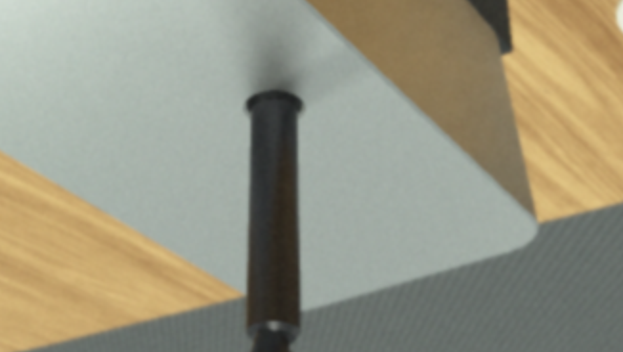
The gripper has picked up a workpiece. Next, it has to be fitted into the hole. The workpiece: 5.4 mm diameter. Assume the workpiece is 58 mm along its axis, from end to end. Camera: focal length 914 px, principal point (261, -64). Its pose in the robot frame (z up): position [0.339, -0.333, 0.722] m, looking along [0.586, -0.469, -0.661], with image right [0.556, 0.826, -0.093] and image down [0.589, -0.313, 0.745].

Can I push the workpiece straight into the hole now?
Yes. It's lined up and straight, so slide it straight in.
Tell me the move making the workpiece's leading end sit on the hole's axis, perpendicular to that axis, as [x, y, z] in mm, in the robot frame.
[0.2, -0.1, 0.0]
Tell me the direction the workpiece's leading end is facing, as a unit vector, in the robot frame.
[0.01, -0.10, -0.99]
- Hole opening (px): (274, 108)
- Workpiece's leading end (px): (274, 108)
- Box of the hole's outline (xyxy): [246, 92, 302, 124]
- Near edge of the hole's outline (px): (274, 92)
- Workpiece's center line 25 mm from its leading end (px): (273, 326)
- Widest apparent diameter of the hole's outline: 56 px
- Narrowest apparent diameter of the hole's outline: 32 px
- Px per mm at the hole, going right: 8.6
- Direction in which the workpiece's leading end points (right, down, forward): [0.01, -0.71, 0.71]
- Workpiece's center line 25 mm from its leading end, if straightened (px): (274, 326)
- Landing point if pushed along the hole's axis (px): (274, 107)
